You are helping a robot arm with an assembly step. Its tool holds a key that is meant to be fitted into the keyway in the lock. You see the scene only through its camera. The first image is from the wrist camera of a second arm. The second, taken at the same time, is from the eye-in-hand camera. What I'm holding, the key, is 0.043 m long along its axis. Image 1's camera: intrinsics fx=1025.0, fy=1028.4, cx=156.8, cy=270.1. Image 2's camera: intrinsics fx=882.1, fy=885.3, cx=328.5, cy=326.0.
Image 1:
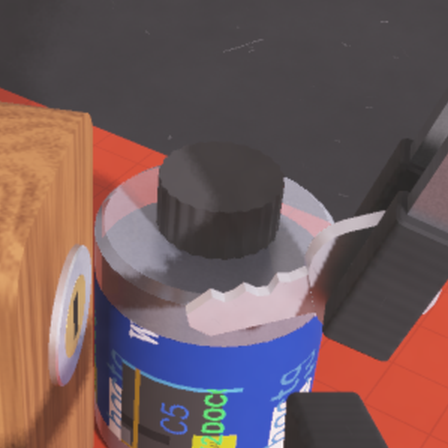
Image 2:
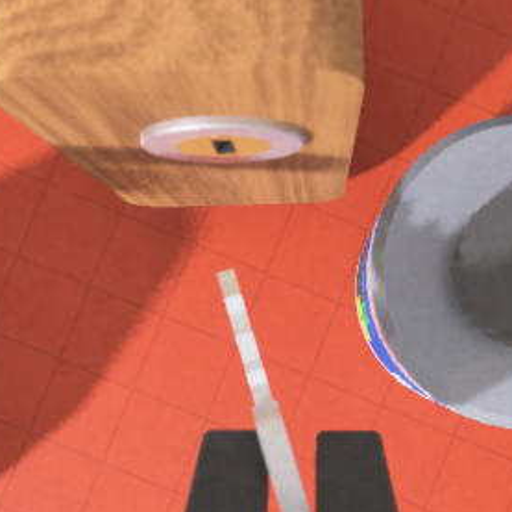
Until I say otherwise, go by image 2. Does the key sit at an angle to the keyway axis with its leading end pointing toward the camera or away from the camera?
Away
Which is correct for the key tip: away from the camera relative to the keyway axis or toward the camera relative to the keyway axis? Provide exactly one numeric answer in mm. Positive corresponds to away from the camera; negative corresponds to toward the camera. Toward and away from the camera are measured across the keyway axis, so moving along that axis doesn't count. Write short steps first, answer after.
Image 2: leading end at [225, 273], keyway at [224, 146]
Image 1: leading end at [187, 316], keyway at [75, 316]
Let g be the gap along the axis, d the offset away from image 2's camera, and s the offset to the right in image 2
s ≈ -0.3 mm
In image 2 it looks 18.4 mm out along the axis: 0.98 g + 0.22 d = 18.4
In image 1 it looks -2.8 mm across the axis (down is positive): 0.8 d - 0.61 s = -2.8
Solving: g = 19.6 mm, d = -3.7 mm
Answer: -3.7
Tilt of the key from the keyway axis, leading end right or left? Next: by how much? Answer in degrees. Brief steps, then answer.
Leading end at [225, 273]
30 mm back along its center line: [284, 468]
If it were straight, that would be at [231, 477]
The difference has a component of 50.8 px right
At about 6.99 px/mm, that's 50.8 / 6.99 = 7.3 mm
Its back end leans asin(7.3 / 30) = 14° that way, so its leading end points left
Answer: Left, 14°
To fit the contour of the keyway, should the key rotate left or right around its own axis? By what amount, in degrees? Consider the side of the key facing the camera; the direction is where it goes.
Left, 1°
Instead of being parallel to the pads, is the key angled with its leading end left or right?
Left
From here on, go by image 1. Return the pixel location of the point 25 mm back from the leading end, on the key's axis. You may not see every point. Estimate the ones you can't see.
[331, 283]
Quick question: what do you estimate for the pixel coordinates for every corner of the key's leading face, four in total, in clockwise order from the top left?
[185, 305], [188, 317], [189, 326], [186, 314]
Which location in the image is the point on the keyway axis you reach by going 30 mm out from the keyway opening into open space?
[245, 341]
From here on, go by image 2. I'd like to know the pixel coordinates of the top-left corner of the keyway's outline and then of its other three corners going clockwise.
[210, 140], [231, 139], [237, 153], [217, 153]
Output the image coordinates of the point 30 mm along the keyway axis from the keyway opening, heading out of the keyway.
[229, 343]
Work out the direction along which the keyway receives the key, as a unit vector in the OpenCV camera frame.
[-0.03, -1.00, 0.02]
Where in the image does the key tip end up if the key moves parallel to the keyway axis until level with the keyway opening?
[222, 141]
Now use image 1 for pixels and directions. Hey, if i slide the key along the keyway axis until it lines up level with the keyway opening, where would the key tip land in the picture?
[75, 299]
